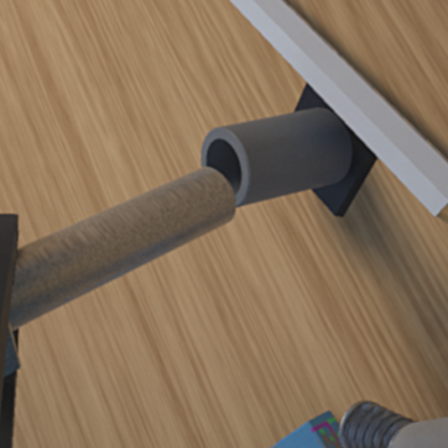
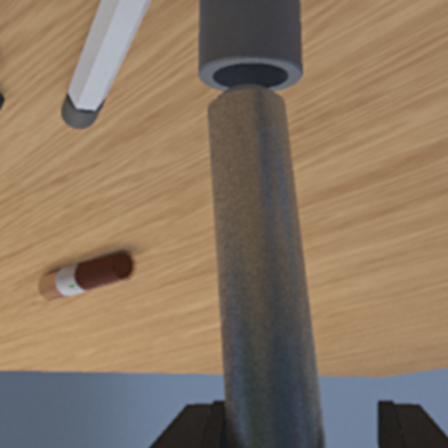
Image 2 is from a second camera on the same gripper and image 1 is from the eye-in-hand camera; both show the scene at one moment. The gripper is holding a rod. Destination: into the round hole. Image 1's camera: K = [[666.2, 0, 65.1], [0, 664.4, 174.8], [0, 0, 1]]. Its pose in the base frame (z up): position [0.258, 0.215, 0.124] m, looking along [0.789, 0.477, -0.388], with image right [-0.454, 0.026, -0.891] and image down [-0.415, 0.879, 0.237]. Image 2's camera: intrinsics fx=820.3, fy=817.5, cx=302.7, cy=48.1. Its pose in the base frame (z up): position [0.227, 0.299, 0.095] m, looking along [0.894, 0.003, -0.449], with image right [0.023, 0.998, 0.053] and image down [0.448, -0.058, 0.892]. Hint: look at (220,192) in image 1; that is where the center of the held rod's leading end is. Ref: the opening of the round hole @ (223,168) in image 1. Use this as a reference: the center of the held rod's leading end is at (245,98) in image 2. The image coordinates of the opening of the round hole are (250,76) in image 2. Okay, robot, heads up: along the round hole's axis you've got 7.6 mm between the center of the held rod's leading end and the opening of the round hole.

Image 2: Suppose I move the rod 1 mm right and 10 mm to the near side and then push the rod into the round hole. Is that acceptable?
No. That move goes the wrong way. Tilt the rod's back end 4 degrees left and 10 degrees to the far side, pivoting on its leading end. Shift the rod 1 mm right and 10 mm to the far side. Then slide it straight in.
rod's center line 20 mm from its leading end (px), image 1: (148,226)
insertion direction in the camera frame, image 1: [0.92, -0.19, 0.34]
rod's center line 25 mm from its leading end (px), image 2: (258,238)
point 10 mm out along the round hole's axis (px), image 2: (251,128)
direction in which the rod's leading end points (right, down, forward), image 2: [-0.12, -0.84, 0.54]
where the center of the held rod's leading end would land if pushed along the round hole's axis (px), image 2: (245,57)
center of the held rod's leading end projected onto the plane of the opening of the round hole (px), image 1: (248,185)
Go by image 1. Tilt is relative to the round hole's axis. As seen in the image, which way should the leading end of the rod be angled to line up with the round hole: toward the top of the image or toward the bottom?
bottom
